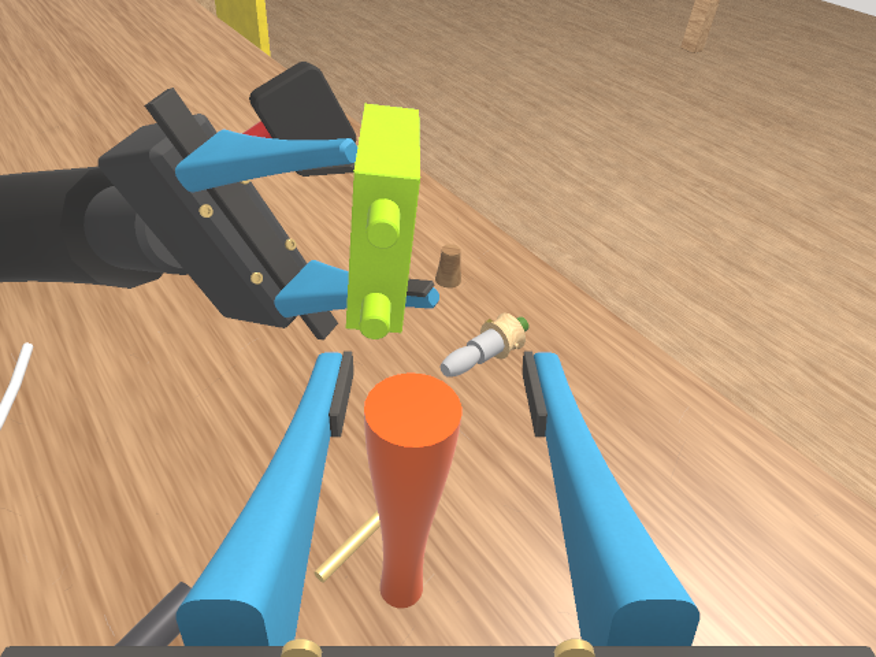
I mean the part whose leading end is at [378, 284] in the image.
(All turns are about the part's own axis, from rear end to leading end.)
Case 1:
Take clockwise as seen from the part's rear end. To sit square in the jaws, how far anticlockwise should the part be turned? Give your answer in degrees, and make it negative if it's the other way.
-32
